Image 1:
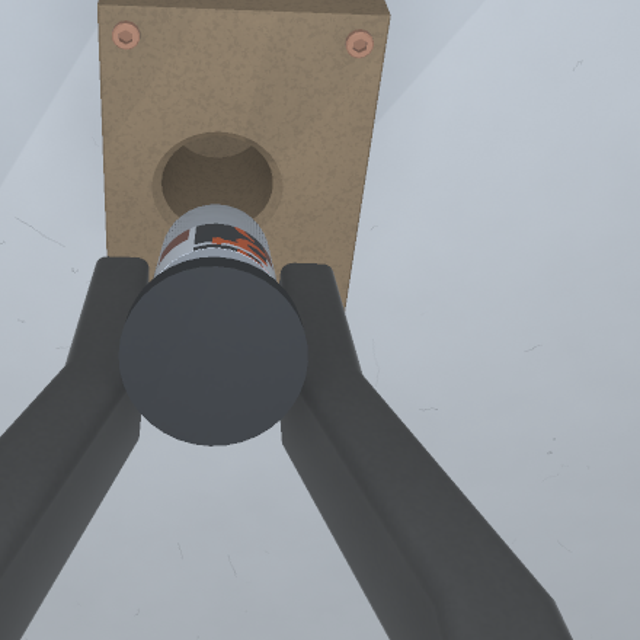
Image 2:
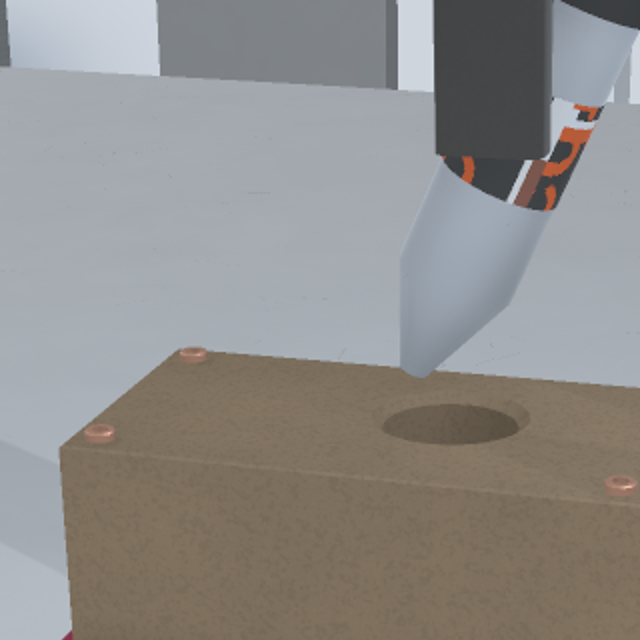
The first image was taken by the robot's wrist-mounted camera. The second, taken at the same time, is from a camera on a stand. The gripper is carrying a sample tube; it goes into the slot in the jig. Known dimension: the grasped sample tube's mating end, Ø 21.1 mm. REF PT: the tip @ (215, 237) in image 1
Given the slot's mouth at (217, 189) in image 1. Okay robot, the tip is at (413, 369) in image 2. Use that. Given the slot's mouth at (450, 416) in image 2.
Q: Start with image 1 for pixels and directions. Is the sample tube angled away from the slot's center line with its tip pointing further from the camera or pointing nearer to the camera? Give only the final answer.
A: Further
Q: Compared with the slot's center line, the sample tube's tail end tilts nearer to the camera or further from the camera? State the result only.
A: Nearer
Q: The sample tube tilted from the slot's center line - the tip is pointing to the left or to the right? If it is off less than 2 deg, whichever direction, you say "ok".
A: ok
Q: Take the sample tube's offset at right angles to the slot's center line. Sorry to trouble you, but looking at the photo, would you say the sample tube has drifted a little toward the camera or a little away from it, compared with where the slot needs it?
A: away
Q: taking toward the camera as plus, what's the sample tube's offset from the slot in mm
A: -6.9 mm
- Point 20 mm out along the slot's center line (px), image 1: (217, 243)
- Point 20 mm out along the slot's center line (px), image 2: (451, 308)
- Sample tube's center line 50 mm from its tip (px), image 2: (529, 114)
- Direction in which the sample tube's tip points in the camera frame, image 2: [-0.36, 0.81, 0.47]
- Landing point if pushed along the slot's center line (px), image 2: (413, 413)
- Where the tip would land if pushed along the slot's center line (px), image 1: (215, 215)
